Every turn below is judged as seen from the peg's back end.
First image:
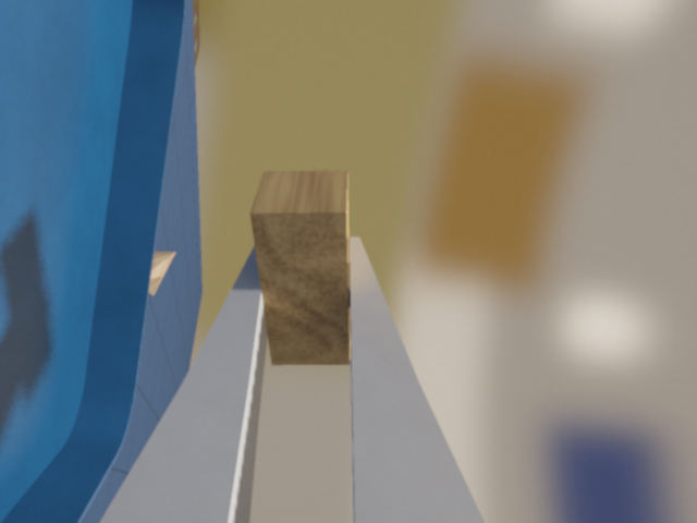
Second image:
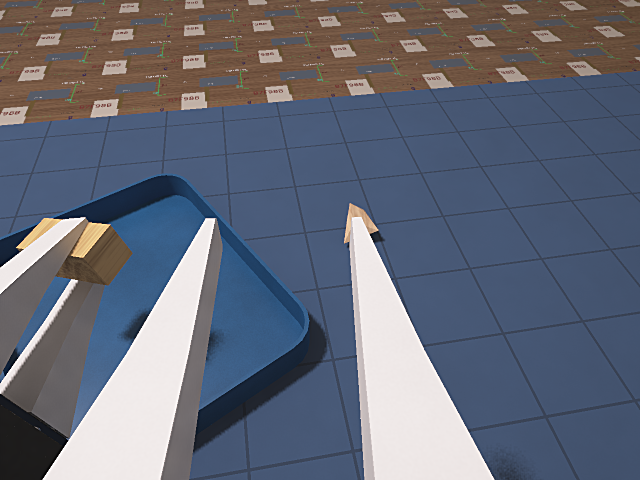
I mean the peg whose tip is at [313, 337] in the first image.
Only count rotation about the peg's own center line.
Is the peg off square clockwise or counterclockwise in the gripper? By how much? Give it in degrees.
Clockwise, 1.2 degrees
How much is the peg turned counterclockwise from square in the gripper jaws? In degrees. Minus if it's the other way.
-1.2
